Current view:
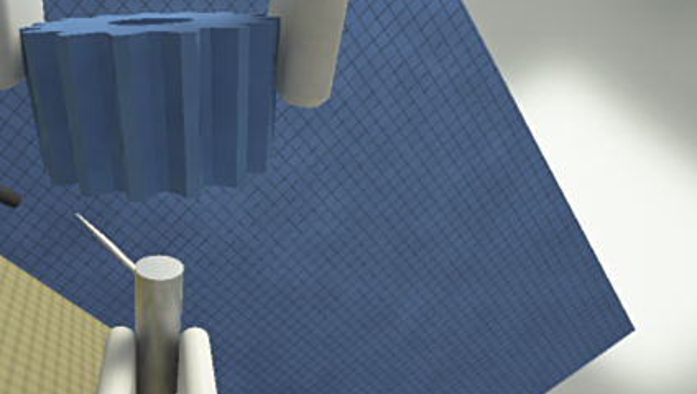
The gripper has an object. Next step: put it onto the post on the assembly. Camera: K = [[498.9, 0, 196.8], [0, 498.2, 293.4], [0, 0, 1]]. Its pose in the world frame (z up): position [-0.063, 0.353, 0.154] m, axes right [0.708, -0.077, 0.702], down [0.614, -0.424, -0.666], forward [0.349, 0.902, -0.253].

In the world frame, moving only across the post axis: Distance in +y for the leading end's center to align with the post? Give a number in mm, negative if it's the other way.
12.9
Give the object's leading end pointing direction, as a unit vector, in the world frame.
[0.73, 0.13, -0.68]
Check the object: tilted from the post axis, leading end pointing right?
Yes
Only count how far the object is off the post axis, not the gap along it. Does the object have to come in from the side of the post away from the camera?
No
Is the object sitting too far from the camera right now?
No
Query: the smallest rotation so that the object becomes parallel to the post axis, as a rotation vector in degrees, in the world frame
[0, 5, 1]
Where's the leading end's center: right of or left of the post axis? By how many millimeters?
0.3 mm left
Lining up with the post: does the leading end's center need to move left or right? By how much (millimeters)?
0.3 mm right
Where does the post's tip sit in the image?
[159, 267]
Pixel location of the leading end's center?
[159, 158]
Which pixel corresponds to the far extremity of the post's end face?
[159, 255]
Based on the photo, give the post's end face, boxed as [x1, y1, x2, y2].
[134, 255, 183, 279]
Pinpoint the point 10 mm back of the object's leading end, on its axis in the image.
[154, 88]
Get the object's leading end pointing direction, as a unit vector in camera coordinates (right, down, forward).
[0.03, 0.84, 0.54]
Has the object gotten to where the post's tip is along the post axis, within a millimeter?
No
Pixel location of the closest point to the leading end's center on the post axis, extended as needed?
[162, 135]
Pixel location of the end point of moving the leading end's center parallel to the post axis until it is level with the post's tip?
[157, 303]
